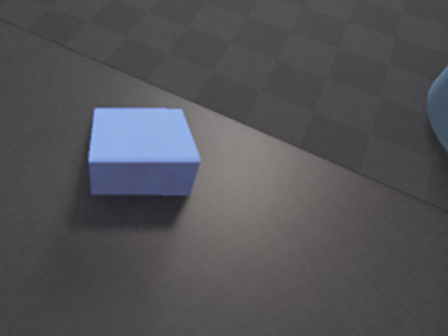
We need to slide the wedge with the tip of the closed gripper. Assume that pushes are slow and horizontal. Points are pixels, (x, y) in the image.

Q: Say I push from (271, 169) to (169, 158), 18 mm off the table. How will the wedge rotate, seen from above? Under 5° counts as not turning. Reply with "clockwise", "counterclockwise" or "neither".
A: clockwise
